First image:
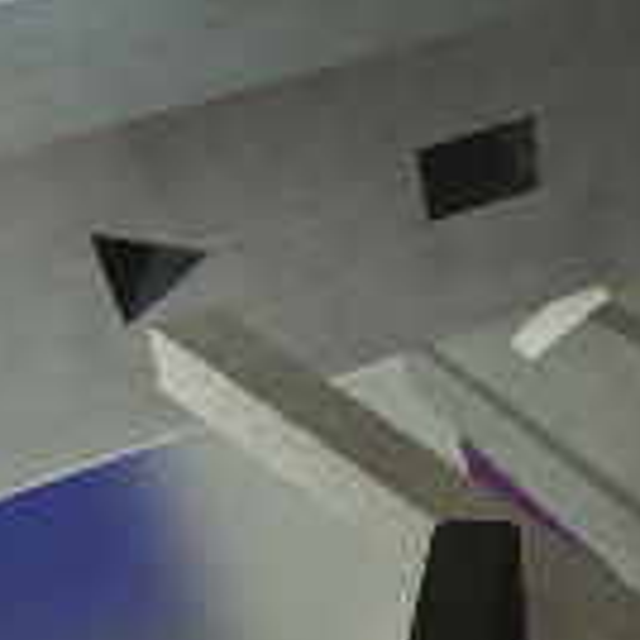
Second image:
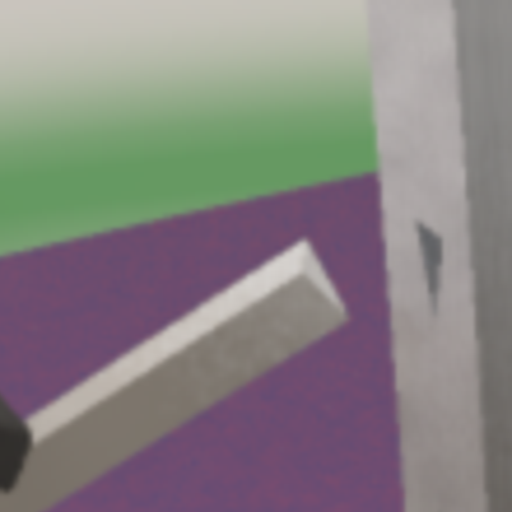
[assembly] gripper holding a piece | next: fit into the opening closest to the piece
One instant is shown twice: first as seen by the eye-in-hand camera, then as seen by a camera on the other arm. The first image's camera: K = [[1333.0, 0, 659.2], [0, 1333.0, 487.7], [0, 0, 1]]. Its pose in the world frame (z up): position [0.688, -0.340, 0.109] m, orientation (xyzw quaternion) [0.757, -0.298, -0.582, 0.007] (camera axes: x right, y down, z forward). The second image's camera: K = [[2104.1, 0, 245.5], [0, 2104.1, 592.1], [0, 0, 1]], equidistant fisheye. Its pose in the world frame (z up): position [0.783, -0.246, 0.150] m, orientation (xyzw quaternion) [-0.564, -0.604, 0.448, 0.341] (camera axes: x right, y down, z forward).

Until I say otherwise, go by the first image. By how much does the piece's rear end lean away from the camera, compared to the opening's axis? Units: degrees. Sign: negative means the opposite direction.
20

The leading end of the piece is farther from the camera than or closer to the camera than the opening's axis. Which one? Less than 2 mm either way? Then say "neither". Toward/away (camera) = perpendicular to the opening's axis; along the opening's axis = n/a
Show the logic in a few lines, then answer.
The first image: tip at [176, 340], opening at [143, 272]
The second image: tip at [319, 276], opening at [431, 260]
Let g be the gap along the axis, d the offset away from the first image's camera, and s the offset to the right in the first image
s ≈ 0.2 mm
In the first image it looks 6.5 mm out along the axis: 0.59 g + 0.81 d = 6.5
In the second image it looks 11.0 mm out along the axis: 0.97 g + 0.22 d + 0.04 s = 11.0
Solving: g = 11.4 mm, d = -0.3 mm
Answer: neither

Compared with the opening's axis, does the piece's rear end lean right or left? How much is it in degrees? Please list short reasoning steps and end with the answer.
Tip at [176, 340]
30 mm back along its center line: [448, 526]
If it were straight, that would be at [283, 574]
The difference has a component of 177.4 px right
At about 12.59 px/mm, that's 177.4 / 12.59 = 14.1 mm
Its rear end leans asin(14.1 / 30) = 28° that way, so its tip points left
Answer: 28° right
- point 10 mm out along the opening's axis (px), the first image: [172, 335]
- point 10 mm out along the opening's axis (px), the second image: [332, 272]
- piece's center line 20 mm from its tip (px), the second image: [155, 380]
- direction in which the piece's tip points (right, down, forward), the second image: [0.81, -0.48, -0.33]
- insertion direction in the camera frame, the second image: [0.98, -0.15, 0.12]
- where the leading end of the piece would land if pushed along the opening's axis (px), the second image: [431, 262]
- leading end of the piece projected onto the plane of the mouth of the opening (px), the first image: [144, 269]

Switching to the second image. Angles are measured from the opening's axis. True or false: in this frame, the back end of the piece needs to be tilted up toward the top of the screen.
True

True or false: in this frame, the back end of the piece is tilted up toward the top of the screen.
False
